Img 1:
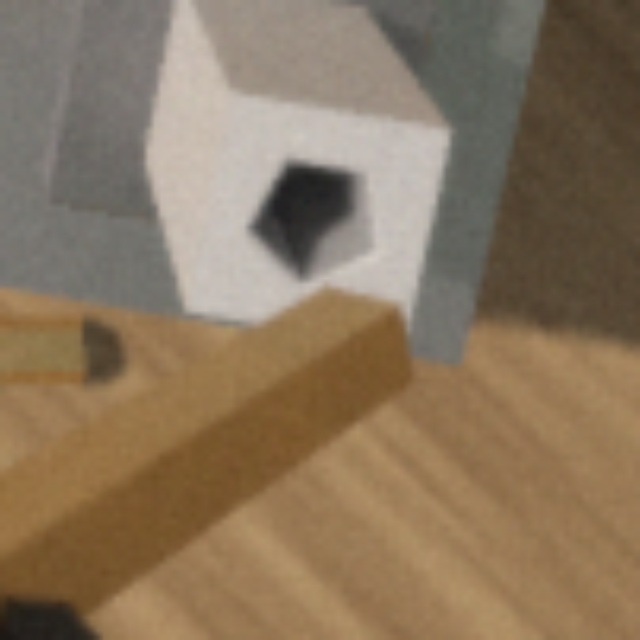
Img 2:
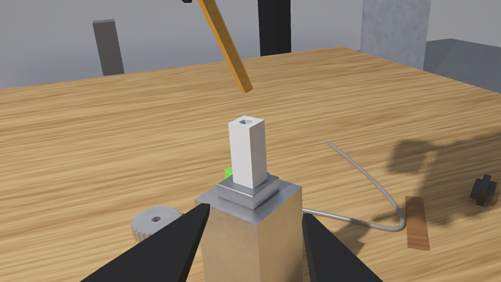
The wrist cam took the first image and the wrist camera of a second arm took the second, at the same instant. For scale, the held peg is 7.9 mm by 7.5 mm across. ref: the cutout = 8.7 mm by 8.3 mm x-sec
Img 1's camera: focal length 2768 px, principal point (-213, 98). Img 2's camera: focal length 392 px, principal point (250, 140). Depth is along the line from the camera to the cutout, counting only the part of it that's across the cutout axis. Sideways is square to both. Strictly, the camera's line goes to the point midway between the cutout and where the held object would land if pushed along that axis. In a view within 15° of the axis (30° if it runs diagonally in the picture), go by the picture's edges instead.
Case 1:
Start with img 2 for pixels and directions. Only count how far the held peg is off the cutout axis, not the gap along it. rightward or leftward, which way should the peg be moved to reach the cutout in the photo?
leftward

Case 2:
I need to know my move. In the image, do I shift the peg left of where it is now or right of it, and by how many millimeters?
Left of it, 1.6 mm

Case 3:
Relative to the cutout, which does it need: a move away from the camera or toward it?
away

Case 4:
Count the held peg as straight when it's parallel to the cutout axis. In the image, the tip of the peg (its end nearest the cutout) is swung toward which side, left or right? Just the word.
right

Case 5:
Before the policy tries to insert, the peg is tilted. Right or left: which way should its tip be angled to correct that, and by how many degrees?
Left, 17 degrees

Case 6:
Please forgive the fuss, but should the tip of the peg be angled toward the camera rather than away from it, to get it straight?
Yes

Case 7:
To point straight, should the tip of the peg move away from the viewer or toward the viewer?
toward
